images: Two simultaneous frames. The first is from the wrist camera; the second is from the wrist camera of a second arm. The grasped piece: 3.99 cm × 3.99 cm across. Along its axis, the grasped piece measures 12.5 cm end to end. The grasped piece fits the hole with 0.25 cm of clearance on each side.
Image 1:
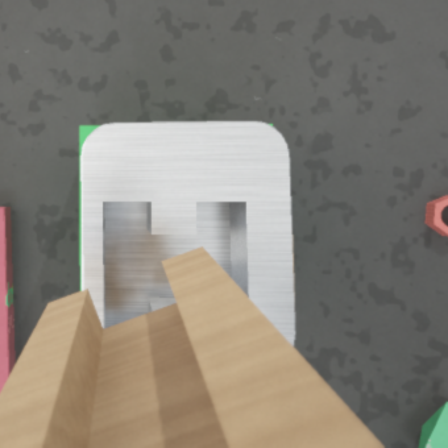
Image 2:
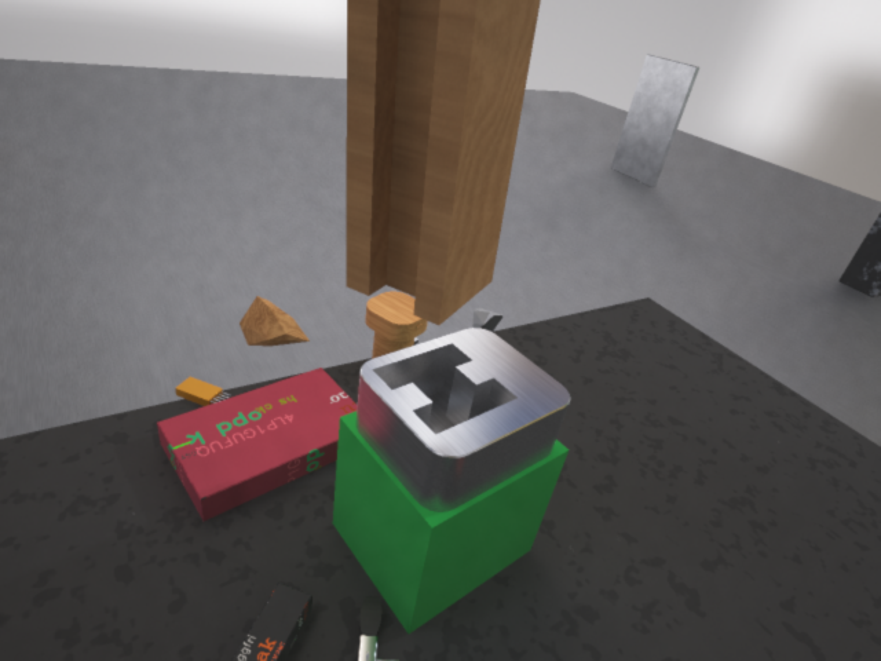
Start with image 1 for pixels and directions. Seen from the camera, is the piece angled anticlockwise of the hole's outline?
Yes

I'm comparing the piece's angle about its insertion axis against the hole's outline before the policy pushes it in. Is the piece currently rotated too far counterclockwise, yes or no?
Yes.

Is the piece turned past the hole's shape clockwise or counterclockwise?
counterclockwise

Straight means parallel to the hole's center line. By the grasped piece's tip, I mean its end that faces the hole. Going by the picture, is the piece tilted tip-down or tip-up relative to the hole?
tip-up

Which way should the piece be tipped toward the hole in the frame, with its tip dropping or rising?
dropping

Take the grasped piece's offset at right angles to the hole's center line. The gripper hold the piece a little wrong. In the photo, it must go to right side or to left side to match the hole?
Right side

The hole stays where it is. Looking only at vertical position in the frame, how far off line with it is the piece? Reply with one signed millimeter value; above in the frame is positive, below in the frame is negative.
-13.3 mm
